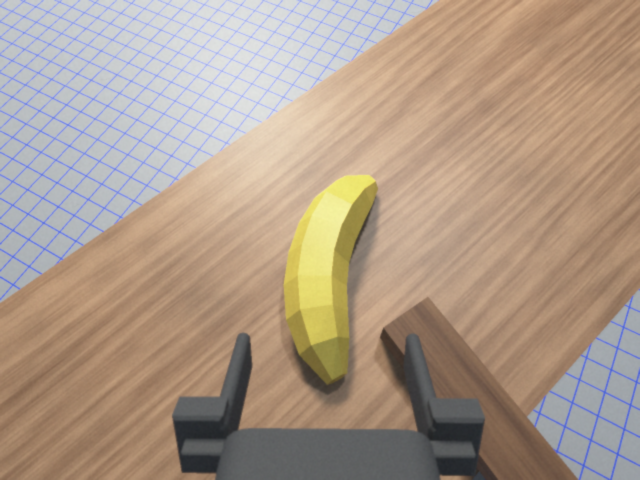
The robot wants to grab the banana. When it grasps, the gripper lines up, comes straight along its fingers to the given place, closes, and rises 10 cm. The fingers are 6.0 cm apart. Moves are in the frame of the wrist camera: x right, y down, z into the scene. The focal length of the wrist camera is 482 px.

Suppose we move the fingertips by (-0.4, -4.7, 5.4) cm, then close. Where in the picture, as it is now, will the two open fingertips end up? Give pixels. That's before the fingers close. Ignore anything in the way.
(259, 232) and (377, 232)

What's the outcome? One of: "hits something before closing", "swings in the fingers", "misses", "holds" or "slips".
misses
